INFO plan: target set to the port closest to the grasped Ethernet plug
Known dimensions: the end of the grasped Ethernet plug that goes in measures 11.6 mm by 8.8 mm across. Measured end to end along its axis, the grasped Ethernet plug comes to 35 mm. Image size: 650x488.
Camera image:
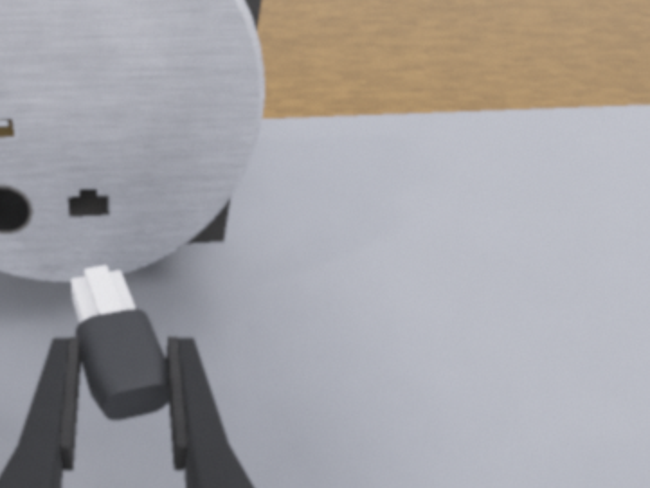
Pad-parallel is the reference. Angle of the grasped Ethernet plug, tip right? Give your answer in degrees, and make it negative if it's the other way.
-15
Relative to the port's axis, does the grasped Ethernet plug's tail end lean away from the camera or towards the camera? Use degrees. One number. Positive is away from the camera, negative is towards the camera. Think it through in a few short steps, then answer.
If it were straight, the grasped Ethernet plug would be seen about 41° from end-on
It's seen about 43° from end-on
Its tail end leans 43 - 41 = 2° away from the camera, so its tip points towards the camera
Answer: +2
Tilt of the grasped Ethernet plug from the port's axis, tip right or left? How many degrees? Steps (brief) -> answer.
Tip at (96,284)
30 mm back along its center line: (130,382)
If it were straight, that would be at (104,383)
The difference has a component of 25.7 px right
At about 5.02 px/mm, that's 25.7 / 5.02 = 5.1 mm
Its tail end leans asin(5.1 / 30) = 10° that way, so its tip points left
Answer: 10° left
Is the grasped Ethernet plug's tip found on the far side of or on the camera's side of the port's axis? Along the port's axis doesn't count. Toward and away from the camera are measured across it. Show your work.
Tip at (96,284), port at (88,206)
Gap along the axis ≈ 38.5 mm
Pushed straight in, it lands at (88,196)
Its miss has a component of 9.8 px towards the camera
Scale that way ≈ 3.02 px/mm
Offset = 9.8 / 3.02 = 3.2 mm
Answer: camera's side
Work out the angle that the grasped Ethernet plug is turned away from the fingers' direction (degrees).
15
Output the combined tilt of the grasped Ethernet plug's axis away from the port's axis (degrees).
10
